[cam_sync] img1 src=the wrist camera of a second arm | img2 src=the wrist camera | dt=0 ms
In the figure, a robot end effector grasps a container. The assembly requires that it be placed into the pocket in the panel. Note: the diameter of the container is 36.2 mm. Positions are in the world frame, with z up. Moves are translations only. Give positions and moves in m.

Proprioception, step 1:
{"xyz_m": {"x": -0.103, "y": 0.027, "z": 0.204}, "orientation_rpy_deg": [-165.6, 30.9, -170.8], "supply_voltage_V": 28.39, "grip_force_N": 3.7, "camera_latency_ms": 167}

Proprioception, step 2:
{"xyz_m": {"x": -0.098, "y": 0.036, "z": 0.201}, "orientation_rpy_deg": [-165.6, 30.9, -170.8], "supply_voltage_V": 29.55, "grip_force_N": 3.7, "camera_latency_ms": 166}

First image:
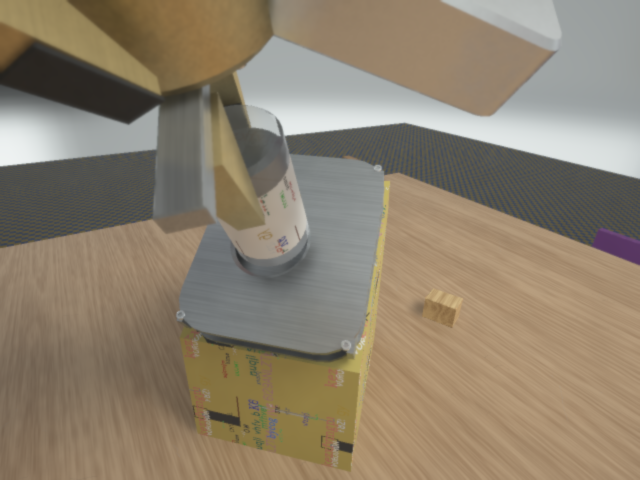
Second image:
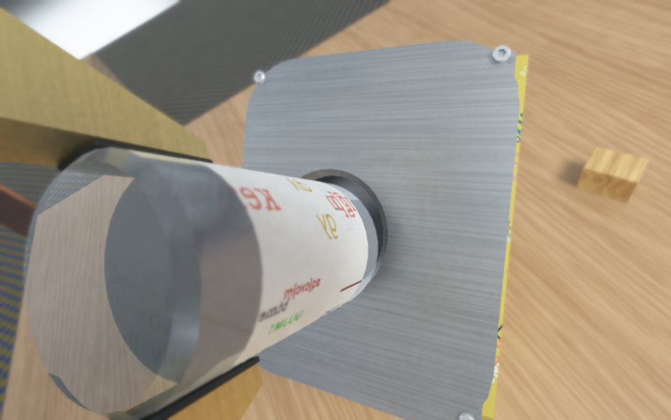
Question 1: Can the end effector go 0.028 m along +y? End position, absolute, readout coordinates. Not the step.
{"x": -0.098, "y": 0.064, "z": 0.201}

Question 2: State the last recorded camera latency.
166 ms
